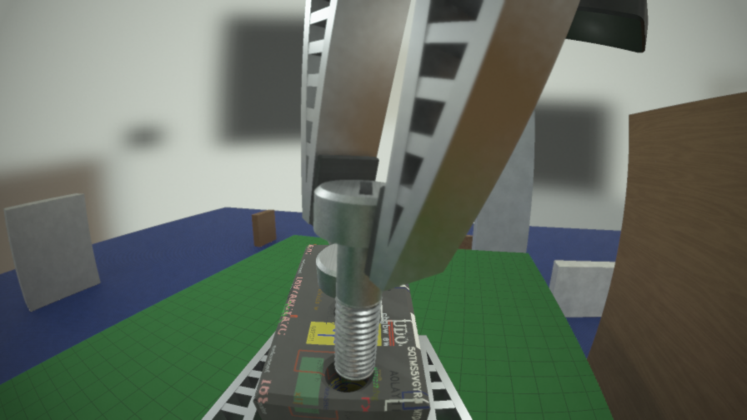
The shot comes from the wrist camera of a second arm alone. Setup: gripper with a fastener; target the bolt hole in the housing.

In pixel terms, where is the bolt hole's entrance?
x=346, y=371

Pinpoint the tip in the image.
x=354, y=367

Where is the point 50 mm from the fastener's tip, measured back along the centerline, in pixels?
x=364, y=202

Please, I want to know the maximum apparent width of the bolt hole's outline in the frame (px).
45 px

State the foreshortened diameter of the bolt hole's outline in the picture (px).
34 px

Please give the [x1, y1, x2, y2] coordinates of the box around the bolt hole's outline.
[324, 355, 369, 389]

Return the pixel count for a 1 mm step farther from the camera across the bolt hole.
2.6

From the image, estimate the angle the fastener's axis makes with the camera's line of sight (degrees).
45 deg

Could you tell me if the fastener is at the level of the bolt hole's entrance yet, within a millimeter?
yes

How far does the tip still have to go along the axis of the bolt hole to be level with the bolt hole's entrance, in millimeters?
1 mm

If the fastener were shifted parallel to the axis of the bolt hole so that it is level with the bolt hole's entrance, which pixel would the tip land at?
x=354, y=369

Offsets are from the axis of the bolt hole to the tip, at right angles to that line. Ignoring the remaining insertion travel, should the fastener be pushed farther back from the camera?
No.

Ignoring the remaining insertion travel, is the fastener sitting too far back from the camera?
Yes.

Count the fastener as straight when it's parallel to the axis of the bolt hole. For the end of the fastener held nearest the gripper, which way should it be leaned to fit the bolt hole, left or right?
left

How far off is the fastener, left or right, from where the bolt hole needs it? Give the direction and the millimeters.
2 mm right

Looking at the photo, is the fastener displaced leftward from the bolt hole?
No

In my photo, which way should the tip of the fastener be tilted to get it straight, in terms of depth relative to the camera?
Away from the camera

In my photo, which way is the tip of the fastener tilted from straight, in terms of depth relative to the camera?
Toward the camera
